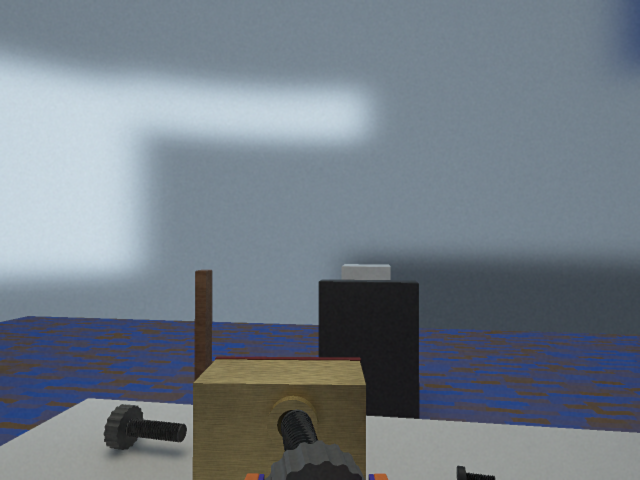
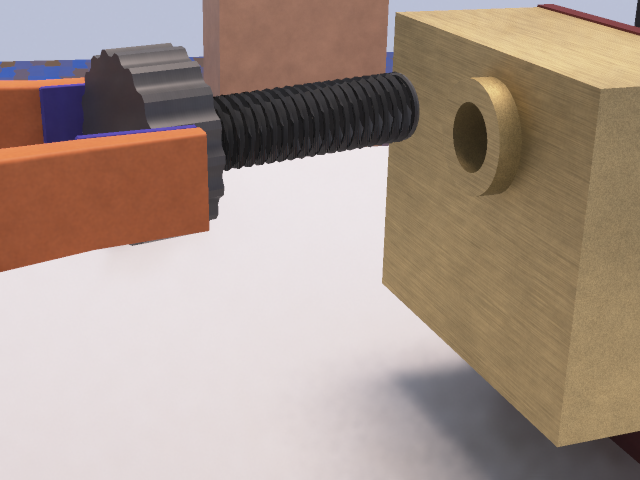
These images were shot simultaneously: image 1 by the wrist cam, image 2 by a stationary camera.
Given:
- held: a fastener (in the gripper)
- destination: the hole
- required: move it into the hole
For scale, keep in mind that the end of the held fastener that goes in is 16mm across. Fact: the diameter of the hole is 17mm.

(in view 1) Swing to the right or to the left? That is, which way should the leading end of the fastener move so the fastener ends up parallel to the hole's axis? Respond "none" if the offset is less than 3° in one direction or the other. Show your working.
Leading end at (296, 424)
30 mm back along its center line: (304, 456)
If it were straight, that would be at (290, 456)
The difference has a component of 13.8 px to the right
At about 2.32 px/mm, that's 13.8 / 2.32 = 5.9 mm
Its rear end leans asin(5.9 / 30) = 11° that way, so its leading end points to the left
Final answer: right

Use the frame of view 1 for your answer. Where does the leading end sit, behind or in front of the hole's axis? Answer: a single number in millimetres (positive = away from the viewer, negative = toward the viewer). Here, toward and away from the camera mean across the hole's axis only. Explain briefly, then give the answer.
View 1: leading end at (296, 424), hole at (292, 425)
View 2: leading end at (400, 106), hole at (469, 137)
Let g be the gap along the axis, d the offset away from view 1's camera, and s the offset to the right in view 1
s ≈ 1.9 mm
In view 1 it looks -0.8 mm out along the axis: 0.42 g + 0.91 d - 0.01 s = -0.8
In view 2 it looks 15.0 mm out along the axis: 0.88 g + 0.22 d - 0.42 s = 15.0
Solving: g = 20.5 mm, d = -10.3 mm
Final answer: -10.3

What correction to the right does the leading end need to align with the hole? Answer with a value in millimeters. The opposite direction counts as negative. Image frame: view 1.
-1.9
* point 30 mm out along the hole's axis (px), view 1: (286, 453)
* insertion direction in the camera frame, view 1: [0.03, 0.02, 1.00]
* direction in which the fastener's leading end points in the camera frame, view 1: [-0.17, 0.00, 0.99]
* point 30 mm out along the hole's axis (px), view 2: (354, 147)
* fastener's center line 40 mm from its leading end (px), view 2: (244, 129)
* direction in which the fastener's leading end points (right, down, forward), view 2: [0.85, -0.19, 0.50]
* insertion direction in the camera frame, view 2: [0.94, -0.11, 0.34]
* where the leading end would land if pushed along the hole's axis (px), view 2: (480, 100)
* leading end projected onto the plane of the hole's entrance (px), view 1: (299, 407)
